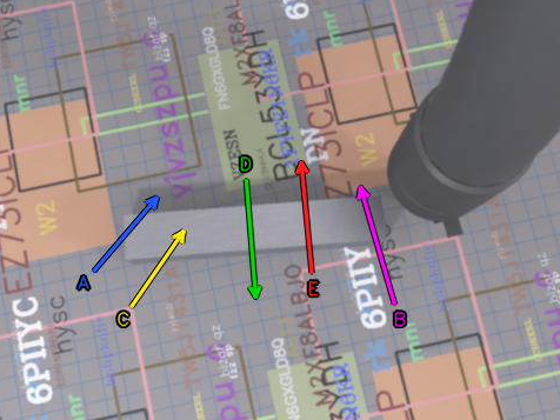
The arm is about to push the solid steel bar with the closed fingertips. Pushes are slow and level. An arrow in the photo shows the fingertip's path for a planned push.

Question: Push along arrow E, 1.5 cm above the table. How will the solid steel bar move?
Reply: It slides, and turns counterclockwise by about 40° (seen from above).
